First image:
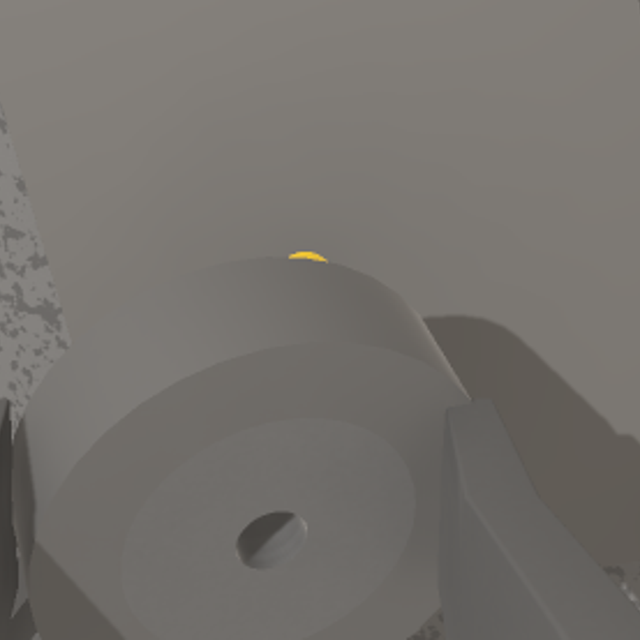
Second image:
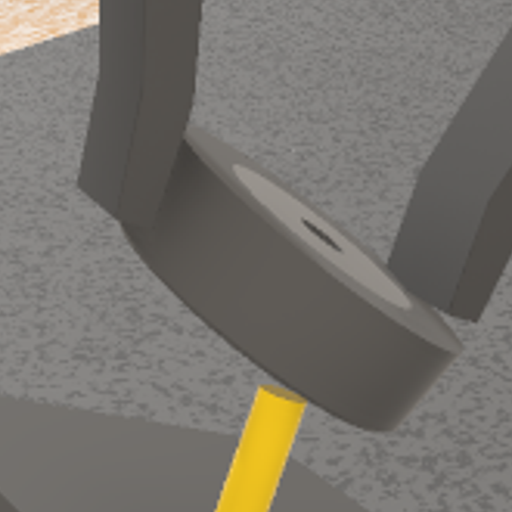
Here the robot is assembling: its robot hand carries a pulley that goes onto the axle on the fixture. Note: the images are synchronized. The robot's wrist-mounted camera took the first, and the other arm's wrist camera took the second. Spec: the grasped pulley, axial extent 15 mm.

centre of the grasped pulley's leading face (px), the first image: (232, 441)
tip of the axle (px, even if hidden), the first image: (310, 376)
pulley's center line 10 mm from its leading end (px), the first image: (258, 507)
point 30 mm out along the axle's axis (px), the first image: (320, 539)
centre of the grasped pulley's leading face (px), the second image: (255, 318)
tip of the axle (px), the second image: (283, 393)
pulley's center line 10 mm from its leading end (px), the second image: (301, 262)
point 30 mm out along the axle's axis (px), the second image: (353, 194)
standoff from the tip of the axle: 10 mm
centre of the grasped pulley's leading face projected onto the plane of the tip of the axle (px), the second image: (233, 384)
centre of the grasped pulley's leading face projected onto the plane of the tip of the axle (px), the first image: (233, 393)

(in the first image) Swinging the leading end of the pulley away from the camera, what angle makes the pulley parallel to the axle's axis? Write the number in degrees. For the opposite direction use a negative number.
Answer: 11

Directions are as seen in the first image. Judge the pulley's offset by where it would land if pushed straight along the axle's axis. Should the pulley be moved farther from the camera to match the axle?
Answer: No

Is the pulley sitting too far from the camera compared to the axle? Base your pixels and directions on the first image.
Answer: Yes

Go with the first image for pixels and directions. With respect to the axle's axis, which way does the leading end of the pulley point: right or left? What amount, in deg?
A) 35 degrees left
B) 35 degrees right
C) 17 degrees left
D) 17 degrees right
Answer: C
